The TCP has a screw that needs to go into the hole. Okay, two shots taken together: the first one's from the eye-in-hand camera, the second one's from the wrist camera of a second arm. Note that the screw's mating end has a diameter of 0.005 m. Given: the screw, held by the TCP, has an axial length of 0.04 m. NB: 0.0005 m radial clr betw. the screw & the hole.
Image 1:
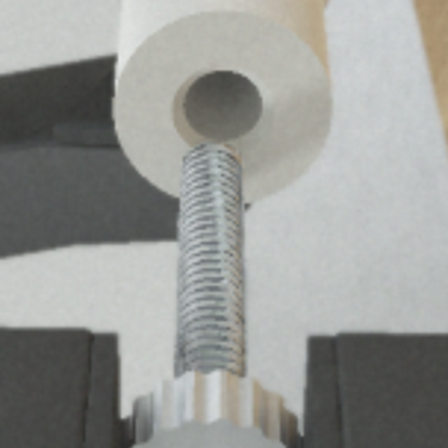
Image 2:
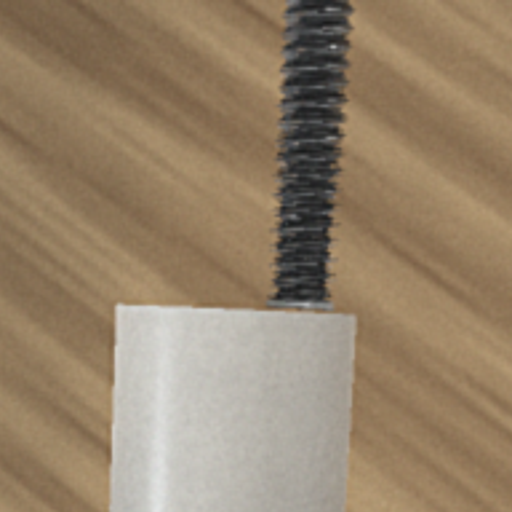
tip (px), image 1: [211, 166]
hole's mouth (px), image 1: [222, 111]
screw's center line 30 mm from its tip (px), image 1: [210, 400]
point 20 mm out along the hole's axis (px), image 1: [223, 252]
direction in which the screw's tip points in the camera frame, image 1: [0.02, -0.62, 0.78]
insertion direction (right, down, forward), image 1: [0.02, -0.61, 0.79]
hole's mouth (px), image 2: [236, 309]
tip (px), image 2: [300, 309]
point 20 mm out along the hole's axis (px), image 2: [249, 9]
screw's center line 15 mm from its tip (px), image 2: [314, 81]
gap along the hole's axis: 0.2 mm
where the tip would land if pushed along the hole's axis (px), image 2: [299, 312]
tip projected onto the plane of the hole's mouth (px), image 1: [211, 165]
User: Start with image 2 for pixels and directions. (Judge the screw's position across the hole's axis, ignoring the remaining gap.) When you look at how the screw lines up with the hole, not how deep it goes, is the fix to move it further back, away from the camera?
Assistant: Yes
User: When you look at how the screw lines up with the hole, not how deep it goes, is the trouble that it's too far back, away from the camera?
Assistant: No
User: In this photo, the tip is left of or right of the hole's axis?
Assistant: right
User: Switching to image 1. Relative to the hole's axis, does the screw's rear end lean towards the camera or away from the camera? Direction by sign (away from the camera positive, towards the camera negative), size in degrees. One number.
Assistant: 1
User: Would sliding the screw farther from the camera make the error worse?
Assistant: Yes
